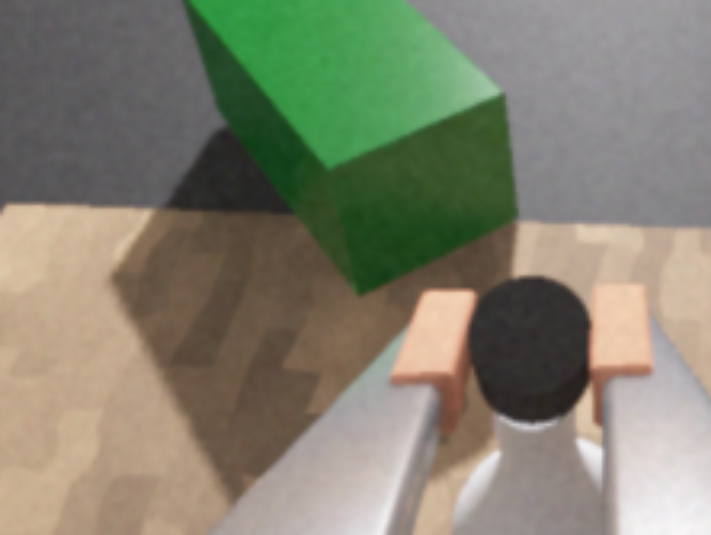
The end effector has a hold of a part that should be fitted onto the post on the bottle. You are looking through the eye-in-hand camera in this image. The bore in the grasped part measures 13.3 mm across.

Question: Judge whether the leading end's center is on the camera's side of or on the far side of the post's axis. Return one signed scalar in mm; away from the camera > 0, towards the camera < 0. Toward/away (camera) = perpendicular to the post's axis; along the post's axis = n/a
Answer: -3
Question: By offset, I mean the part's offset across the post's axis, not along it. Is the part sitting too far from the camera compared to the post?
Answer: No
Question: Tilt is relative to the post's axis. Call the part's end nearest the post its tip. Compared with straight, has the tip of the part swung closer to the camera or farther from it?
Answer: farther
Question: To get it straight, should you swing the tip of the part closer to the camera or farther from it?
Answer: closer
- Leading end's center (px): (534, 368)
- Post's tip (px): (533, 395)
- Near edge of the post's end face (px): (536, 429)
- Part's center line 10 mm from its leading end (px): (531, 345)
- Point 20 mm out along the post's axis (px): (522, 307)
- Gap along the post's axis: 10 mm
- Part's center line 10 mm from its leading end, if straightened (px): (529, 323)
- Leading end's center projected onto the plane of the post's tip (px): (538, 410)
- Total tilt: 20.5°
